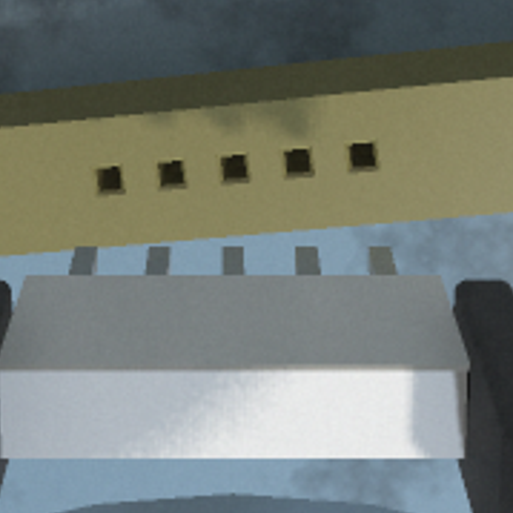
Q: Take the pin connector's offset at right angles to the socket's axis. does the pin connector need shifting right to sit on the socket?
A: no

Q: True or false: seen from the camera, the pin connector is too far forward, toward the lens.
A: False

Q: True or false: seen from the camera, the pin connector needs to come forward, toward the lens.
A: True

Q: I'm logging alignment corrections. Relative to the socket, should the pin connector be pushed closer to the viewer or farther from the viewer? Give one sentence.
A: It should be pushed closer to the viewer.

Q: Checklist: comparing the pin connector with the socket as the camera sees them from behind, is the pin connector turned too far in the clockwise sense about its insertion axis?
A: Yes

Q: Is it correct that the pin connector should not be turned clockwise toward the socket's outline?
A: Yes

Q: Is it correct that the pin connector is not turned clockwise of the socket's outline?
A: No

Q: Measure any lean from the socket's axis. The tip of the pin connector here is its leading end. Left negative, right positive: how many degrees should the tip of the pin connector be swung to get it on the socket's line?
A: 7°

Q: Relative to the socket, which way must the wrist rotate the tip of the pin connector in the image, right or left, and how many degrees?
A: Right, 7 degrees

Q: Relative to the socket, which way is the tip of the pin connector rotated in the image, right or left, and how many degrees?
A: Left, 7 degrees
